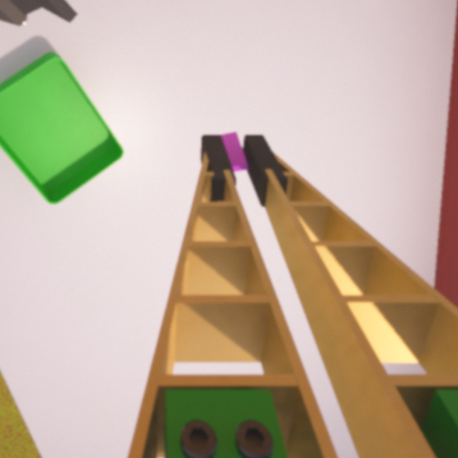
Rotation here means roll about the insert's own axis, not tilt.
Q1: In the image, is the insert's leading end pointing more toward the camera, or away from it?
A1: away

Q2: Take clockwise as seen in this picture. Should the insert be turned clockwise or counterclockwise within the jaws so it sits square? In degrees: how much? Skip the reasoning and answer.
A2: clockwise, 13°
